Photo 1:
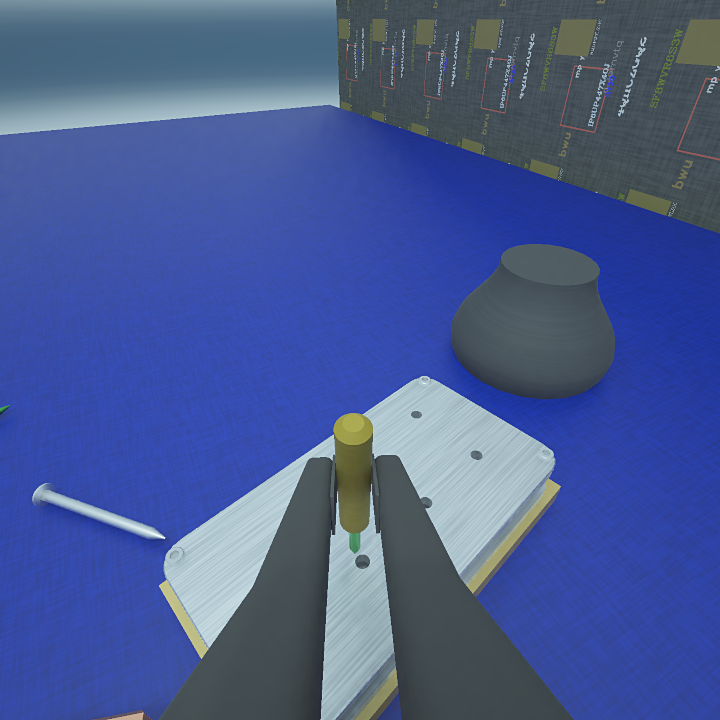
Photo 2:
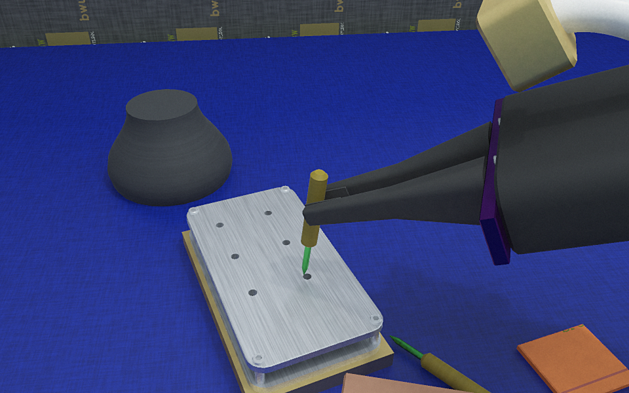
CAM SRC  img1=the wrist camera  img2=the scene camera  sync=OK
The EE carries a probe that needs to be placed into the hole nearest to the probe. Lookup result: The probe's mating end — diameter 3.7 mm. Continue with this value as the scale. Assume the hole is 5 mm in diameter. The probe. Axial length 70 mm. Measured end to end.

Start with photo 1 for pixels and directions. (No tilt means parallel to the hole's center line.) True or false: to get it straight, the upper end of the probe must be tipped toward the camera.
False

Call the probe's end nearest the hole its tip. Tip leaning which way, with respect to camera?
Away from the camera.

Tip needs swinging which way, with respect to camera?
Toward the camera.

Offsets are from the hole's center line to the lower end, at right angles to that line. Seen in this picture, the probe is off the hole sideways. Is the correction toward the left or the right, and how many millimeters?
Toward the right, 2 mm

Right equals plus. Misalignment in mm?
-2 mm

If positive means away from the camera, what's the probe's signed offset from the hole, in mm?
+1 mm

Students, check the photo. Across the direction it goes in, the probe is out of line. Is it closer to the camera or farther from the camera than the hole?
Farther

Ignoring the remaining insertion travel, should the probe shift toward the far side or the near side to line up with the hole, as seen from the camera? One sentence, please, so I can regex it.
It should shift toward the near side.
